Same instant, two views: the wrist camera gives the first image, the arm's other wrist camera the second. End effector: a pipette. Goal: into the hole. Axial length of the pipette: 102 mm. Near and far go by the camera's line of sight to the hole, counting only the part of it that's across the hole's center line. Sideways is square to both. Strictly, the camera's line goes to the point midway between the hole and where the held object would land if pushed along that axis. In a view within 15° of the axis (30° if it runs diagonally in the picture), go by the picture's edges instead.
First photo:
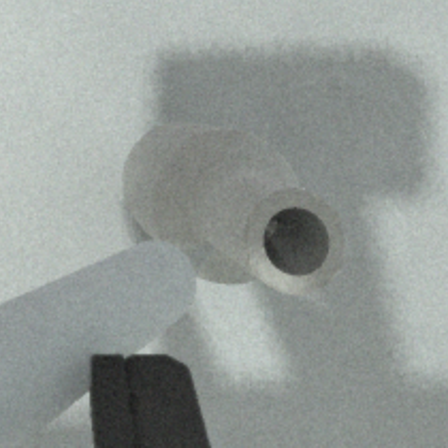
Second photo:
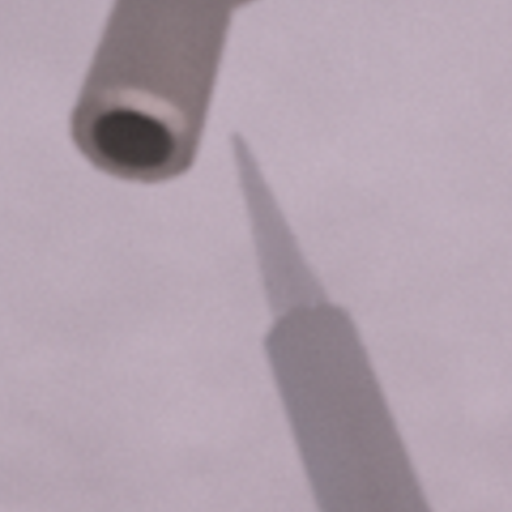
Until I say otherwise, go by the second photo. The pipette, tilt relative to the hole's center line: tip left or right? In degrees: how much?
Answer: 20° left
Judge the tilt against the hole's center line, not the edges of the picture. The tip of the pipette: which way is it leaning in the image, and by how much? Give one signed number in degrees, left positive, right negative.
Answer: 20°
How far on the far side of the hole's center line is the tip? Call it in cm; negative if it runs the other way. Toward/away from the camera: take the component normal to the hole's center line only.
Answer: -0.47
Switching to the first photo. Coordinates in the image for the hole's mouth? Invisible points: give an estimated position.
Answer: (296, 241)
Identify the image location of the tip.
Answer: (210, 249)
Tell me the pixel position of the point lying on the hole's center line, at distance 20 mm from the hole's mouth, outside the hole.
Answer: (347, 268)
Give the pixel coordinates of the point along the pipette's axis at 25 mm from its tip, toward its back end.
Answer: (161, 278)
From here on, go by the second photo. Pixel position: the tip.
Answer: (236, 136)
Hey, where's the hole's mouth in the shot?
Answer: (133, 140)
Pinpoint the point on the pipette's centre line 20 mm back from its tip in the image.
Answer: (288, 277)
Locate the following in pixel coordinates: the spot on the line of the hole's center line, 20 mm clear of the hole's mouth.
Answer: (85, 290)
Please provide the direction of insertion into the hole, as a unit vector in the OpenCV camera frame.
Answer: [0.00, -0.74, 0.67]
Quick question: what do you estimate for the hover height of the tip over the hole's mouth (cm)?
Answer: 0.03
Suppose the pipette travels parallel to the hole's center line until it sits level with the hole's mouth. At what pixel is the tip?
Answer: (236, 133)
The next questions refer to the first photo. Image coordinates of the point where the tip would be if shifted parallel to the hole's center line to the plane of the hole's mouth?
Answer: (210, 248)
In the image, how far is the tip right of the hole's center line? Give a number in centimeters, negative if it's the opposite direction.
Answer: -1.06
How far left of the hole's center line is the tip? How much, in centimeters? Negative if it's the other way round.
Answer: 1.06
